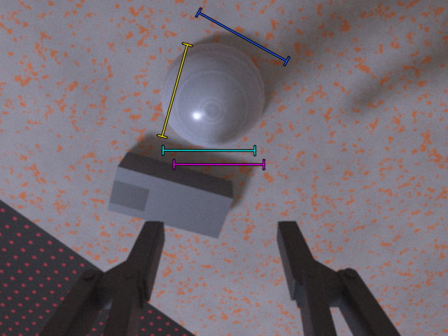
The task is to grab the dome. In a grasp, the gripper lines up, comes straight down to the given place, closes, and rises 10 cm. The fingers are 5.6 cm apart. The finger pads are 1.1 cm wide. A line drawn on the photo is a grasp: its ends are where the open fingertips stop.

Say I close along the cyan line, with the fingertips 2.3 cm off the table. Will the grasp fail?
Yes
